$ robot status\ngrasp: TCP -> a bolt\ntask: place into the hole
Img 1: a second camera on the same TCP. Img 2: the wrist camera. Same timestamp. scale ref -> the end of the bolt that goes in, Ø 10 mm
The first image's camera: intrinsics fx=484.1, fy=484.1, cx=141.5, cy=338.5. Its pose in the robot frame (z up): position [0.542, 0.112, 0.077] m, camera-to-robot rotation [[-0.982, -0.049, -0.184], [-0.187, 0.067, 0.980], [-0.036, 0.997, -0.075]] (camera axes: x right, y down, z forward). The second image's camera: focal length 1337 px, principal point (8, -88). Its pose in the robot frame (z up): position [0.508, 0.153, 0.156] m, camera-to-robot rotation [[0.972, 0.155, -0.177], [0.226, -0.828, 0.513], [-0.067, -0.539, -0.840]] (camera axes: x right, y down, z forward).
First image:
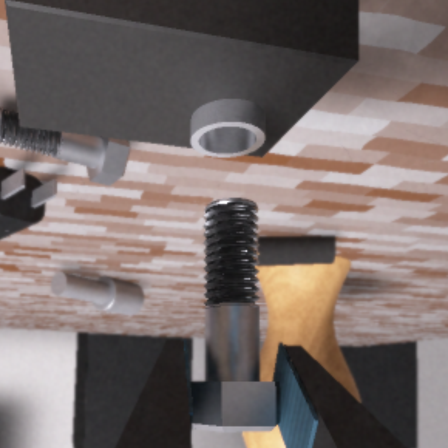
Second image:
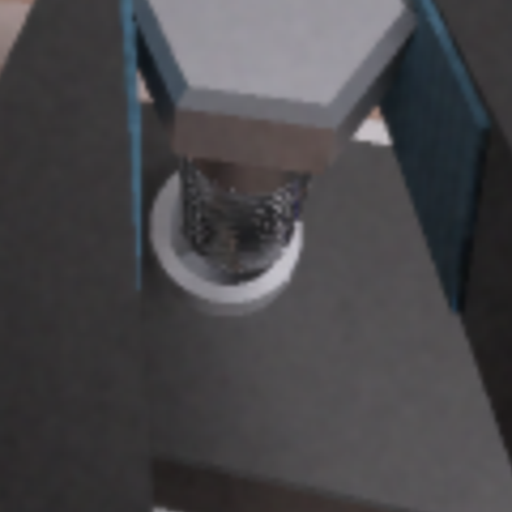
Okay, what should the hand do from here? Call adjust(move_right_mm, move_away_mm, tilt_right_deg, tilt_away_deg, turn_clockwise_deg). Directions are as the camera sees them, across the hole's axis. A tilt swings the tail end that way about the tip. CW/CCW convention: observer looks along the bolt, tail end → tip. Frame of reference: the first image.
adjust(-0.9, 4.1, -2, 0, 0)
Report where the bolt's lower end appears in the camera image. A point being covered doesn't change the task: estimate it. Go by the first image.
(230, 207)
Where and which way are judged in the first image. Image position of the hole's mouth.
(227, 140)
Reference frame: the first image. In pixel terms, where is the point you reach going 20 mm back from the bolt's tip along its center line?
(231, 316)
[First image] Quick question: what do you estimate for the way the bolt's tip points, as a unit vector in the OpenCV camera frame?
[0.01, -1.00, 0.08]
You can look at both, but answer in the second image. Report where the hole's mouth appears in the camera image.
(225, 228)
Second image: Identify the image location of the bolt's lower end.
(237, 217)
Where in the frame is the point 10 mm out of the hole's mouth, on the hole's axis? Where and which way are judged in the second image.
(233, 190)
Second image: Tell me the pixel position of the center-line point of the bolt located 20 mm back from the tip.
(250, 123)
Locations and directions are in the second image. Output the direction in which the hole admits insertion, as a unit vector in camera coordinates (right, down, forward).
[0.07, 0.54, 0.84]
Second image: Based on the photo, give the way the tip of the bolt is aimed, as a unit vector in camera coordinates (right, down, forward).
[0.10, 0.53, 0.84]
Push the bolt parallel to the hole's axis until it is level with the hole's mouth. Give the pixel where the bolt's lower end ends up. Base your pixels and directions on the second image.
(225, 271)
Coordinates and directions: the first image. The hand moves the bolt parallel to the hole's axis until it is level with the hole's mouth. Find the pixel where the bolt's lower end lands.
(232, 130)
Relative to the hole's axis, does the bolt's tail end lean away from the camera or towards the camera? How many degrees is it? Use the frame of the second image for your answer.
1° towards
